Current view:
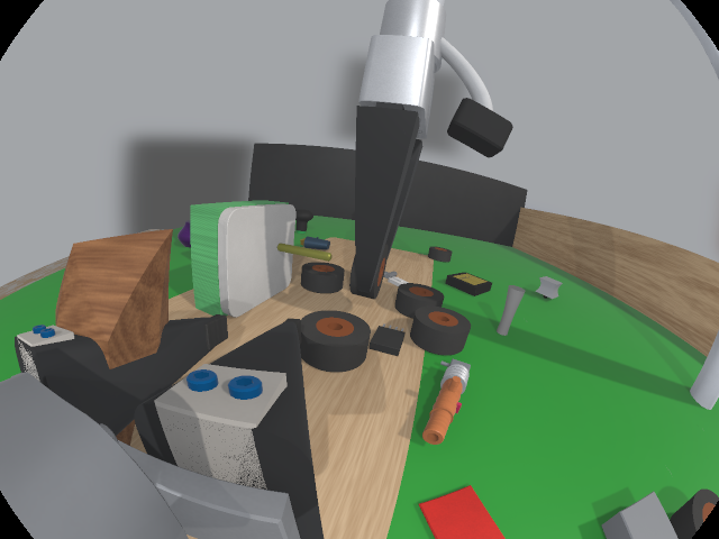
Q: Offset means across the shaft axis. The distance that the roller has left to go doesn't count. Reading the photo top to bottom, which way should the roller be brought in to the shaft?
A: Toward the top
